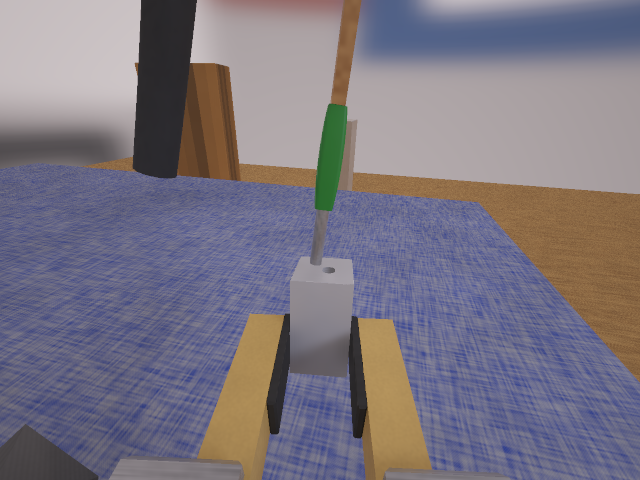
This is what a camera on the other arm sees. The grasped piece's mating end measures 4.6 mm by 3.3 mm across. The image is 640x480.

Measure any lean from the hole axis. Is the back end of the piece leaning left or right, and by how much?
Right, 6°

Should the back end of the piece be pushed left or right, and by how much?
Left, 6°

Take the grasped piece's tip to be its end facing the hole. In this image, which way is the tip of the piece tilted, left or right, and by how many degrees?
Left, 6 degrees

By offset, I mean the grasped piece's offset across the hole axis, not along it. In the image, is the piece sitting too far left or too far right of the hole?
Left

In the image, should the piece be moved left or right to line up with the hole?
Right
